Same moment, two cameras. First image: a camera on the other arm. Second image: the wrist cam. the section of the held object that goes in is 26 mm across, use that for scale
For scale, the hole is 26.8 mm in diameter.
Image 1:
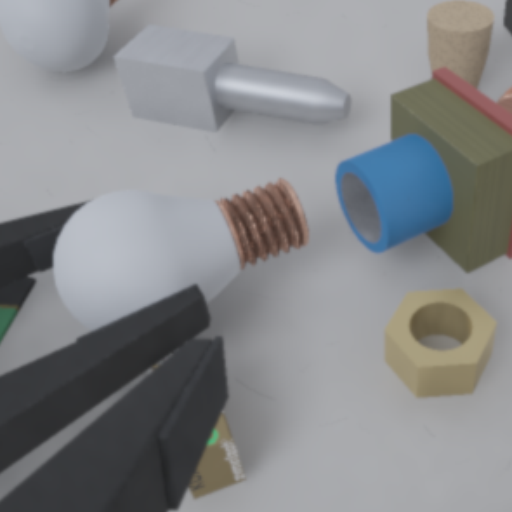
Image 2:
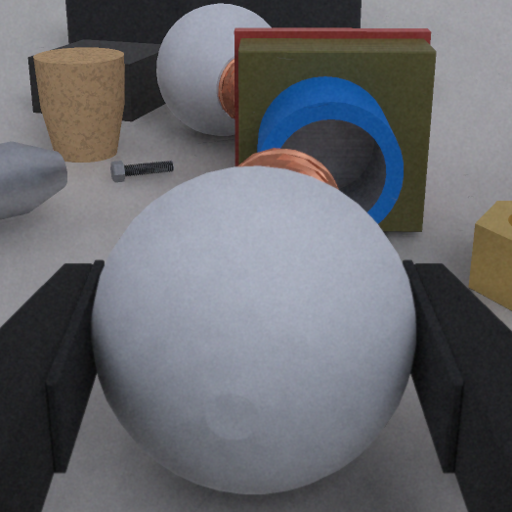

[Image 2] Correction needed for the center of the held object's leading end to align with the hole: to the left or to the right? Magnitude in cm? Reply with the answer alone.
right, 1.1 cm

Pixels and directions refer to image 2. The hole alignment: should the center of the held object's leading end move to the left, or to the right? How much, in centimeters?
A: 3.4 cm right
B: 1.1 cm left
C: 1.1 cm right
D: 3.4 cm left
C

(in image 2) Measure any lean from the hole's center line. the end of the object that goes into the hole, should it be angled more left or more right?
left

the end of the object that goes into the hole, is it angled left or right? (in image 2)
right
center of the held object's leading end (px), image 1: [295, 212]
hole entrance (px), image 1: [360, 208]
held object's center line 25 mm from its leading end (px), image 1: [228, 235]
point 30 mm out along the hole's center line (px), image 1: [286, 240]
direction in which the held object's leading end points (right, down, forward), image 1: [0.88, -0.36, 0.32]
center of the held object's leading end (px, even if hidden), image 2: [283, 203]
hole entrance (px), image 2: [329, 174]
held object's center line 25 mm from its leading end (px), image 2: [272, 248]
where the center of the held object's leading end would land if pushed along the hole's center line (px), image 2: [282, 174]
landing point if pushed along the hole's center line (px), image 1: [344, 191]

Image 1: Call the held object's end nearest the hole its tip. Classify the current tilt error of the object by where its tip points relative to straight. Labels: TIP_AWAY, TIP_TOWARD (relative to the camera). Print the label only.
TIP_TOWARD

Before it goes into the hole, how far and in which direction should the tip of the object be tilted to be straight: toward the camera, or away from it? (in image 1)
4° away from the camera

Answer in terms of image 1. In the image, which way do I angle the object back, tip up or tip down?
Tip up
